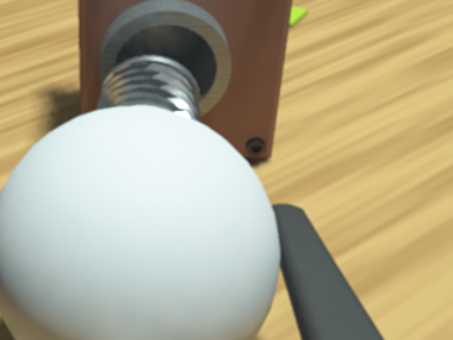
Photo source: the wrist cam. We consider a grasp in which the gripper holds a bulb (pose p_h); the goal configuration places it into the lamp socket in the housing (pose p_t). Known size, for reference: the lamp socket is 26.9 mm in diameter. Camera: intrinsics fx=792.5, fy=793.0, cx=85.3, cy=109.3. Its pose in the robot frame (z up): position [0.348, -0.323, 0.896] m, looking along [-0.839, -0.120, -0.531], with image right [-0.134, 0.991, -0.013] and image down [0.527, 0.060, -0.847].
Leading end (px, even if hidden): [150, 97]
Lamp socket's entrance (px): [165, 71]
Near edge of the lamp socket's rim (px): [160, 25]
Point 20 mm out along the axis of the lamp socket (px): [169, 112]
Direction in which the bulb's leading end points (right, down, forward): [0.13, -0.51, 0.85]
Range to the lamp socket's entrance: 20.8 cm
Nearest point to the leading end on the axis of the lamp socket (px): [167, 87]
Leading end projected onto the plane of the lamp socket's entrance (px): [149, 81]

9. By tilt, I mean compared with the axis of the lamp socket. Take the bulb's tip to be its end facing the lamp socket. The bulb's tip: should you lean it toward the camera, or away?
toward

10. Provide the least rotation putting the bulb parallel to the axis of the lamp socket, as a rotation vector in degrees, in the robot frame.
[0, 1, 6]

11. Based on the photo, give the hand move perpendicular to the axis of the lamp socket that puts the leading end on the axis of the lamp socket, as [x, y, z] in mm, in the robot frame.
[-0.4, 4.0, 3.0]

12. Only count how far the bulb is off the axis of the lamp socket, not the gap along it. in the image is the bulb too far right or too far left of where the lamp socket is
too far left

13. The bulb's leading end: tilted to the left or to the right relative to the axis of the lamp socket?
Right

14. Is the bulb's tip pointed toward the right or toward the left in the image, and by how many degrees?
Toward the right, 6°

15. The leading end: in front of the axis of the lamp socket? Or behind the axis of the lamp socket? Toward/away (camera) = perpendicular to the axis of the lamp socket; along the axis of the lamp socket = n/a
Behind

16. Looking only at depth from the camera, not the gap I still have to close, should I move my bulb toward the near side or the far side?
Toward the near side.
